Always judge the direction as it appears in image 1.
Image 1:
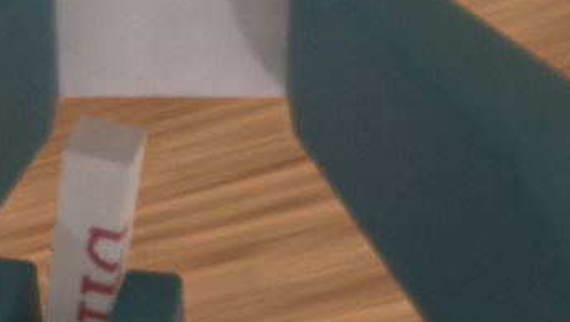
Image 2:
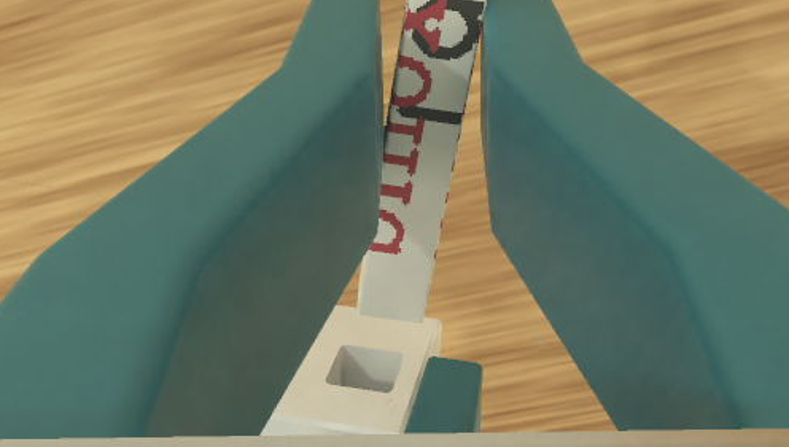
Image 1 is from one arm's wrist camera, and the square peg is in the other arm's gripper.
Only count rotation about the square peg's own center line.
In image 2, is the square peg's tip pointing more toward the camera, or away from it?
Away
